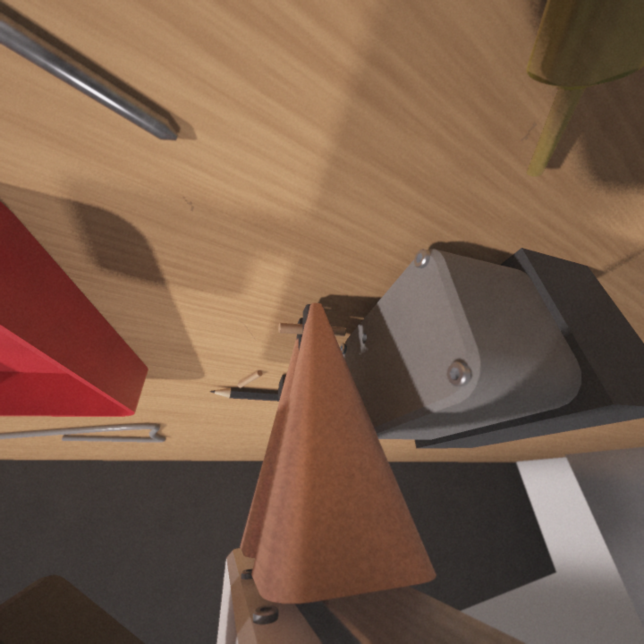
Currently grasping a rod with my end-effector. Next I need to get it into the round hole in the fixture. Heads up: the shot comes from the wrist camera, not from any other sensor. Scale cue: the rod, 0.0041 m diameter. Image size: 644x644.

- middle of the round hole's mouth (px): (364,338)
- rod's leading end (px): (344,332)
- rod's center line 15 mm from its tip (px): (310,329)
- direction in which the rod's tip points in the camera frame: [0.95, 0.07, 0.30]
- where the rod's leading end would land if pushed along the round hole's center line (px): (363,334)
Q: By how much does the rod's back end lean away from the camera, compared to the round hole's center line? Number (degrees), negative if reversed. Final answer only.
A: -1
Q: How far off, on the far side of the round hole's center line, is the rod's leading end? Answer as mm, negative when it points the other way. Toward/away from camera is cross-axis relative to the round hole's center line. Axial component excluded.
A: 0.9
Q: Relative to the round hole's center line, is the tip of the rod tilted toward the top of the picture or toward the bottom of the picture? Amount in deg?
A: 3° up
